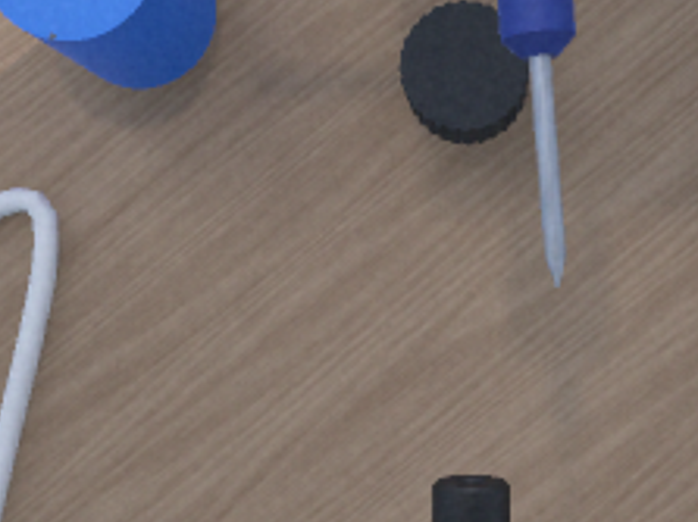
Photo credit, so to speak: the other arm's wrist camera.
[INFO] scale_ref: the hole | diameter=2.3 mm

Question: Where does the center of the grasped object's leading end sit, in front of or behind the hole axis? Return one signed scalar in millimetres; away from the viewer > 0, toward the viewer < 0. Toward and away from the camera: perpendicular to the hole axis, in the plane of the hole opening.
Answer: 5

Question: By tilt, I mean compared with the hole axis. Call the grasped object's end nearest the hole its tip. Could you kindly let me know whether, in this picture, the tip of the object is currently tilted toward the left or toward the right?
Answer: The tip is tilted toward the right.

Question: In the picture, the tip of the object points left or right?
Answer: right
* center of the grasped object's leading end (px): (558, 287)
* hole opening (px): (471, 480)
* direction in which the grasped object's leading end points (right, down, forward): [0.08, 0.99, 0.06]
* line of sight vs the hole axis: 79°
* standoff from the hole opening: 17 mm
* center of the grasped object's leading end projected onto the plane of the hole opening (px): (556, 472)
